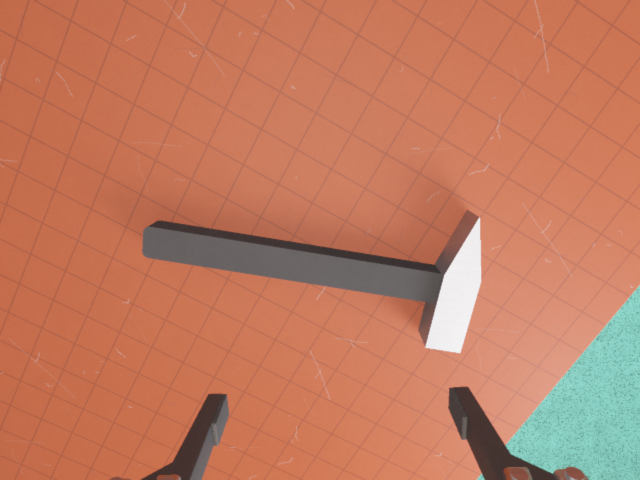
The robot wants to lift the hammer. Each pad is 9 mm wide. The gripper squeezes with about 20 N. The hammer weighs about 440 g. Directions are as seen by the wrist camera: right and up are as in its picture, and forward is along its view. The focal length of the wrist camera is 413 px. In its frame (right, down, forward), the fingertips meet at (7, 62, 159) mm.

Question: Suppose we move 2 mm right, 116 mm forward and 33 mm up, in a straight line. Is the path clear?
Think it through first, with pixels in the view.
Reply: Path of the gripper's tip: (337, 400) to (333, 283)
Height above the table: 152 mm to 32 mm
Nothing is in the way.
Answer: Yes.

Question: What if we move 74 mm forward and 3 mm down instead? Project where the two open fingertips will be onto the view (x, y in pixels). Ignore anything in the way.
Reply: (257, 357) and (407, 353)

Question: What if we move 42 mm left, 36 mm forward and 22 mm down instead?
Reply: (156, 419) and (334, 414)

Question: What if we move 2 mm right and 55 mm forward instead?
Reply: (254, 361) and (418, 356)

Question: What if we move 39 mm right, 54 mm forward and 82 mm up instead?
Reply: (327, 205) and (492, 198)
